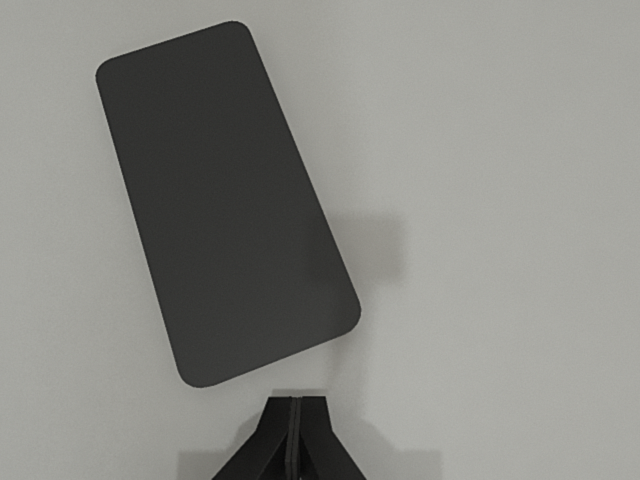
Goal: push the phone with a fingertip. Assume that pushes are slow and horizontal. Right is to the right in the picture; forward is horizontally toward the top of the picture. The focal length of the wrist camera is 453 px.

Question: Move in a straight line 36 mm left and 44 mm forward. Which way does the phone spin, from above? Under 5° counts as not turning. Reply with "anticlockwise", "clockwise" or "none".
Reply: clockwise

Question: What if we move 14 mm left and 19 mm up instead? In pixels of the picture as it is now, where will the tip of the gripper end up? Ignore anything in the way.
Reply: (250, 424)

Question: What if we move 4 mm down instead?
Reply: (298, 417)

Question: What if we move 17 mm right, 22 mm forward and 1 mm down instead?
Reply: (344, 354)
